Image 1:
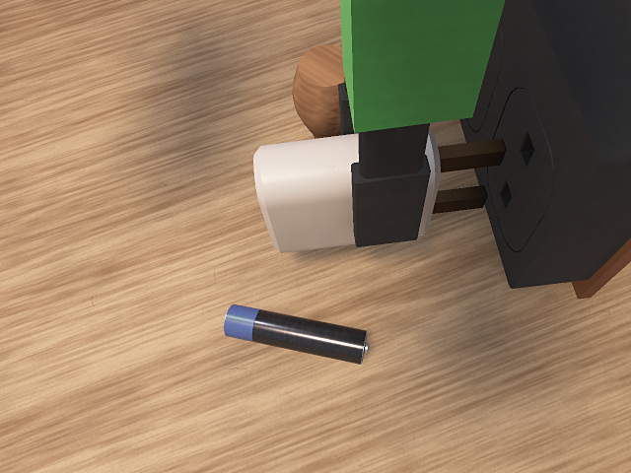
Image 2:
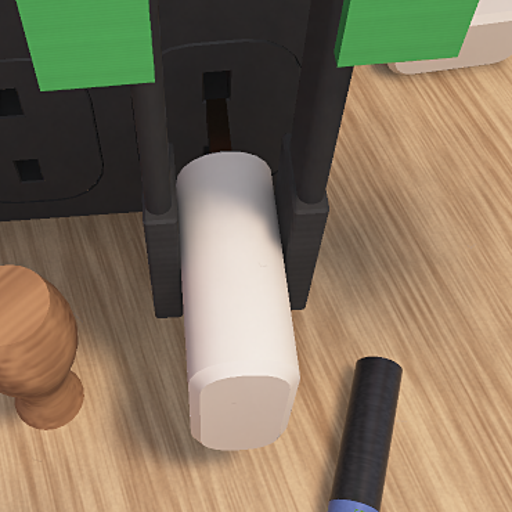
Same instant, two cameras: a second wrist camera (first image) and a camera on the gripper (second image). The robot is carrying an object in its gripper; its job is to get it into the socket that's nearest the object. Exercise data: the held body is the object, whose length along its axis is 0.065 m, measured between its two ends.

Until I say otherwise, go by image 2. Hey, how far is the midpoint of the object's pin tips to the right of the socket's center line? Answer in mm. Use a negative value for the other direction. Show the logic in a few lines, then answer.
Tip at x=215, y=145, socket at x=216, y=124
Gap along the axis ≈ 6.0 mm
Pushed straight in, it lands at x=213, y=124
Its miss has a component of 2.7 px to the left
Scale that way ≈ 4.47 px/mm
Offset = 2.7 / 4.47 = 0.6 mm
=> -0.6
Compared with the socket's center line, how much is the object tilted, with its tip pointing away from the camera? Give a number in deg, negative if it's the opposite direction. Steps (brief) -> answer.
Tip at x=215, y=145
50 mm back along its center line: x=234, y=345
If it were straight, that would be at x=234, y=345
The difference has a component of 0.0 px further from the camera
At about 2.37 px/mm, that's 0.0 / 2.37 = 0.0 mm
Its tail end leans asin(0.0 / 50) = 0° that way
=> 0
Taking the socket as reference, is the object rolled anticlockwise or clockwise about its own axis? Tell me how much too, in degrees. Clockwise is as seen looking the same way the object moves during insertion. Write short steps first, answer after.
Across its tip, its midline runs from x=206, y=145 to x=224, y=144
Matched to the socket, that would run from x=206, y=145 to x=224, y=144
So it's rolled about 0°
=> 0°
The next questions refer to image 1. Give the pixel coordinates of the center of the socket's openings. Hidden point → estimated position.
x=515, y=174
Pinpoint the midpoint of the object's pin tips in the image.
x=493, y=175
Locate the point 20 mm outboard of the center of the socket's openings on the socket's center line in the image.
x=443, y=183
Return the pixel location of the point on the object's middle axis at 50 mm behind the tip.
x=316, y=197
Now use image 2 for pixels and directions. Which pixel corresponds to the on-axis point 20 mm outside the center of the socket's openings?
x=222, y=194
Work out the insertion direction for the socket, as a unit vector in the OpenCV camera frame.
[-0.02, -0.88, 0.47]
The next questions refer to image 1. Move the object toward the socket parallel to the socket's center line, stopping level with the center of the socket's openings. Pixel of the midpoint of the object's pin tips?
x=514, y=172
